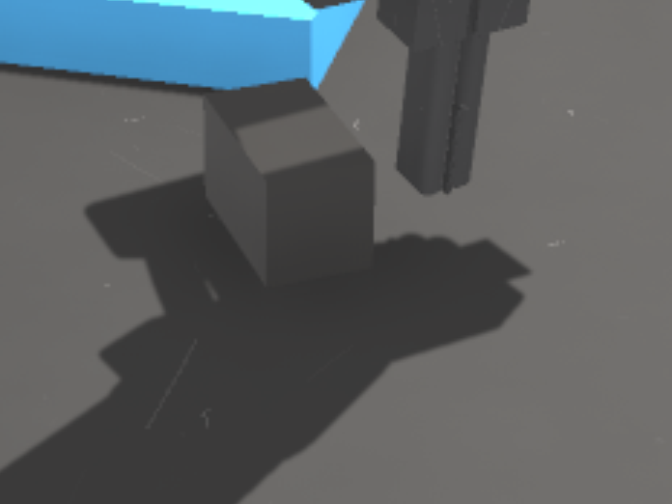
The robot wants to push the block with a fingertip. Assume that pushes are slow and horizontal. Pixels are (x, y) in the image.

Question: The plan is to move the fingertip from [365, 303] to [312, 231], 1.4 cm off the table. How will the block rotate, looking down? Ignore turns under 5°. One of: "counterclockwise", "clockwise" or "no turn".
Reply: no turn
